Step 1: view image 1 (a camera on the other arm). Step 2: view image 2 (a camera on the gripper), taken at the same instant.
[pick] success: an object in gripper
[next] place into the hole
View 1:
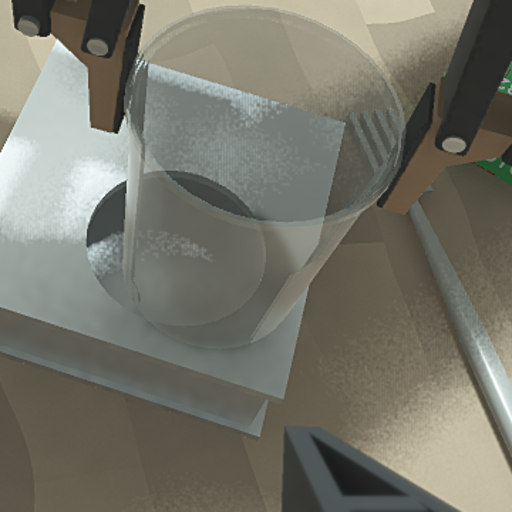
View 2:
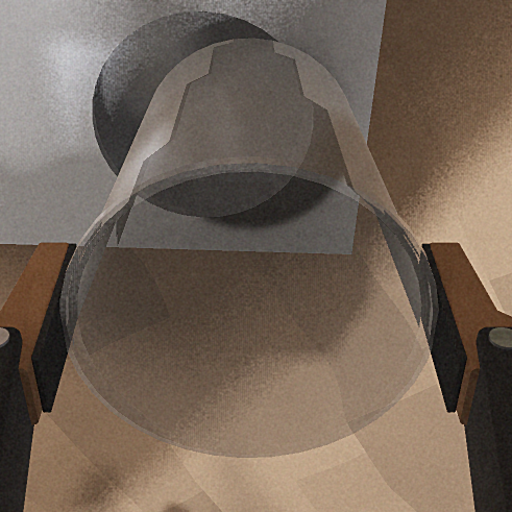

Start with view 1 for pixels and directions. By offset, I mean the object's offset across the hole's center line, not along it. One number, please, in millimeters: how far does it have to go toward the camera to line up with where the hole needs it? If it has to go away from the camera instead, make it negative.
-4 mm

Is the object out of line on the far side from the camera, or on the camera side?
On the camera side, 4 mm.

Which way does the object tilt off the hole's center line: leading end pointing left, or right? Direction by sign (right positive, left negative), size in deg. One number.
0.0

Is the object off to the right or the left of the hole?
It's off to the right.
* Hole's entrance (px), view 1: (176, 244)
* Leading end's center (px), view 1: (210, 267)
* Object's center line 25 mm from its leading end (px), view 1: (226, 220)
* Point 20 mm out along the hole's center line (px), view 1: (187, 205)
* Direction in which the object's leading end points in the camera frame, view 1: [-0.11, 0.55, 0.83]
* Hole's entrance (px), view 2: (203, 122)
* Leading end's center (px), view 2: (249, 141)
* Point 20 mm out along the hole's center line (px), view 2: (198, 161)
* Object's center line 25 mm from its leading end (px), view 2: (249, 193)
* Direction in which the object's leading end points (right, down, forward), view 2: [0.00, -0.59, 0.81]
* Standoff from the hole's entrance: 0 mm
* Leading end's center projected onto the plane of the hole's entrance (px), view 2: (249, 141)
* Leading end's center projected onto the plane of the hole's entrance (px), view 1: (210, 268)

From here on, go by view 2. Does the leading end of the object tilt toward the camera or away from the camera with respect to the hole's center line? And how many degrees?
0.0°
